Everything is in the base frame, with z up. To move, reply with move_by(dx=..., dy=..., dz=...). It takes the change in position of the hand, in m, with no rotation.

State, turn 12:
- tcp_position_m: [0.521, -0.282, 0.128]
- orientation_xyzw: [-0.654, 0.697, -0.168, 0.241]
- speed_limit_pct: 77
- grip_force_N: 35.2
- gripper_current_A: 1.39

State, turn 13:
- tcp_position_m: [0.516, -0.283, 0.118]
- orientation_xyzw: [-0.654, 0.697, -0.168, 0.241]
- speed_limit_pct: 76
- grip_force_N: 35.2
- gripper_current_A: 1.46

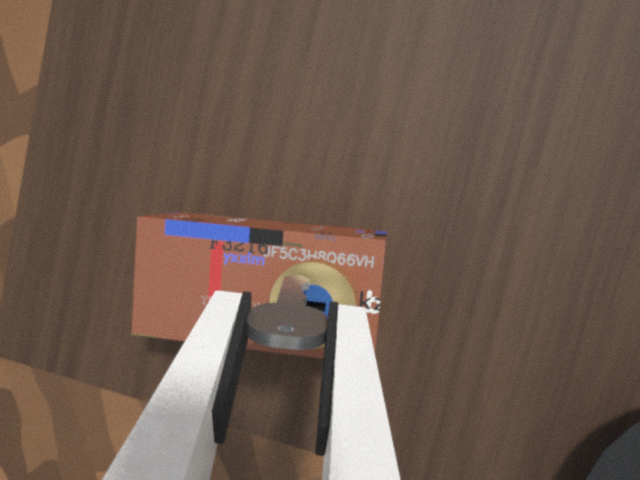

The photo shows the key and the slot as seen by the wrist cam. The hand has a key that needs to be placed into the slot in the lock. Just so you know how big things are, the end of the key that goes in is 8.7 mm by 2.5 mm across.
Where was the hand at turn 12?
[0.521, -0.282, 0.128]
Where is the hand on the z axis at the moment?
0.118
